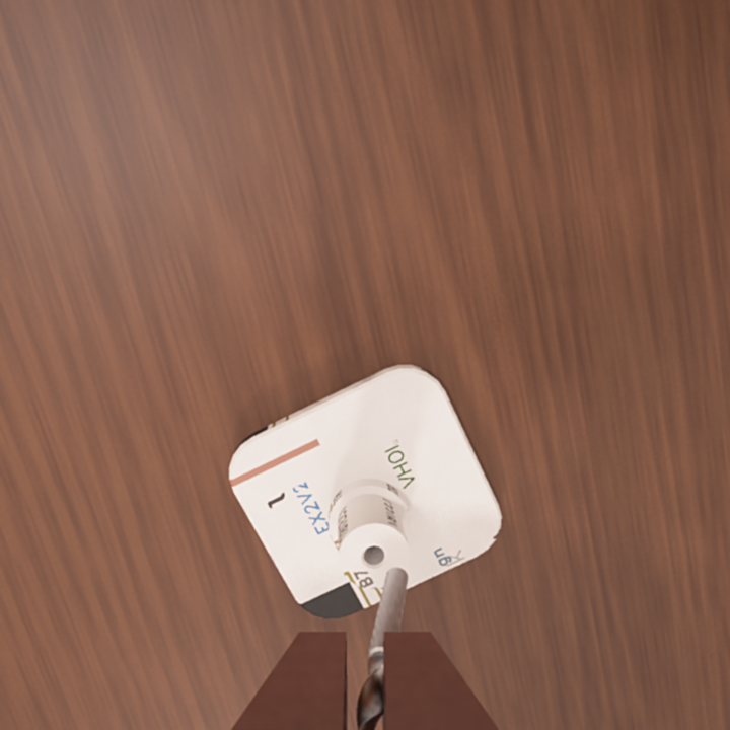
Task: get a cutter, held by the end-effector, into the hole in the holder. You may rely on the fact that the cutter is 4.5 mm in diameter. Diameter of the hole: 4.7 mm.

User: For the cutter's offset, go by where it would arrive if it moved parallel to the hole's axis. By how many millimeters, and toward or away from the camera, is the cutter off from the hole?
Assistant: 1.0 mm toward the camera.
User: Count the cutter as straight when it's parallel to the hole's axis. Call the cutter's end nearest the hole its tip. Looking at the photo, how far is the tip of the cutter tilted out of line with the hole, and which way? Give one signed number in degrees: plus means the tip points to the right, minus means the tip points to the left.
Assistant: 12°
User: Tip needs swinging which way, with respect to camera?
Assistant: Toward the camera.
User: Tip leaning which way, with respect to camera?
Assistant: Away from the camera.
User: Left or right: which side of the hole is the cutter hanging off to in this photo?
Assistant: right
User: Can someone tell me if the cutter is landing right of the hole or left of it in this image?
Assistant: It's landing right of it.
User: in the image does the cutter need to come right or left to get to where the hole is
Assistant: left
